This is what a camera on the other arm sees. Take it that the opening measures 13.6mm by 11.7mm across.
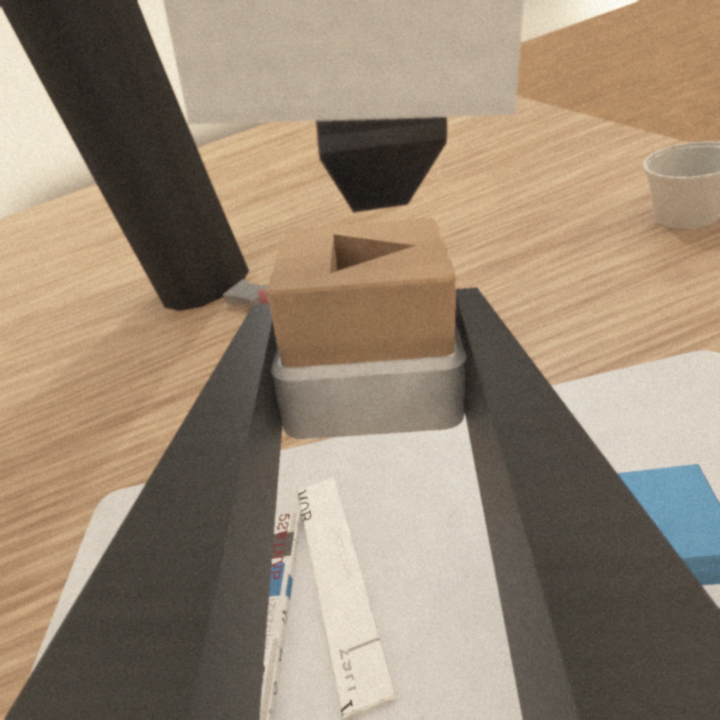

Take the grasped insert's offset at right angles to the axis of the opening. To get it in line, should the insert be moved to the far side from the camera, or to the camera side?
To the far side from the camera, 12.0 mm.
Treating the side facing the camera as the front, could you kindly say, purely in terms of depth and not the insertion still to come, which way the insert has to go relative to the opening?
Toward the back
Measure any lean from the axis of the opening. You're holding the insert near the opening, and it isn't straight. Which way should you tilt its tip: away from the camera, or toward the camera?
away
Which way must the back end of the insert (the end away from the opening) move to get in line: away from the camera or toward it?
Toward it
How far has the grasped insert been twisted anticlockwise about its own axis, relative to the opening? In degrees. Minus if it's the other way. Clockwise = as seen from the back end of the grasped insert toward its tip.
-14
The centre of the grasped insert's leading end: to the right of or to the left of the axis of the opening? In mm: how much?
Right, 2.4 mm
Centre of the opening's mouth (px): (359, 250)
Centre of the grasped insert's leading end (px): (375, 204)
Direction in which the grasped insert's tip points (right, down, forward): [0.06, 0.85, 0.52]
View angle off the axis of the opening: 67°
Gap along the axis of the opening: 10.2 mm
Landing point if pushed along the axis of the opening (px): (381, 287)
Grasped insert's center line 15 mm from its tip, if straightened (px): (365, 49)
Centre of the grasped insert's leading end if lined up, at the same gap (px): (353, 175)
